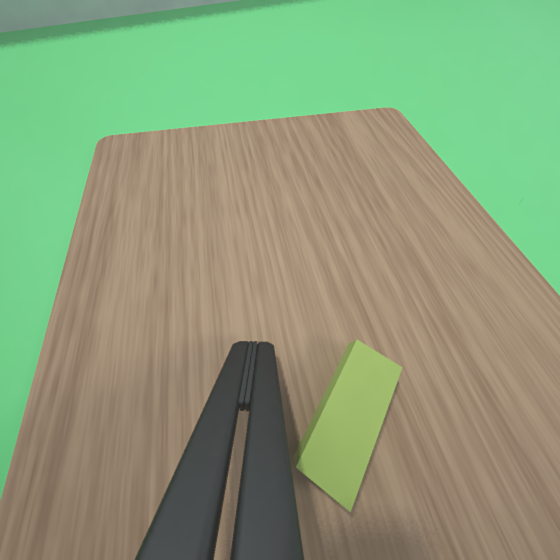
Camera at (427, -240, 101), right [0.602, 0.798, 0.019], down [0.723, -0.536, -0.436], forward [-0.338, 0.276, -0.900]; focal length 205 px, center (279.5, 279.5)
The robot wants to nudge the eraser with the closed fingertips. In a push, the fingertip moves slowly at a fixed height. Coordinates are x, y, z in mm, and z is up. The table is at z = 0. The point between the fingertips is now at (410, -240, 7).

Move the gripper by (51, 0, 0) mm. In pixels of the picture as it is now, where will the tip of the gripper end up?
(333, 462)

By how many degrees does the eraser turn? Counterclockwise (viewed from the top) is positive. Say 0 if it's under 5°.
40
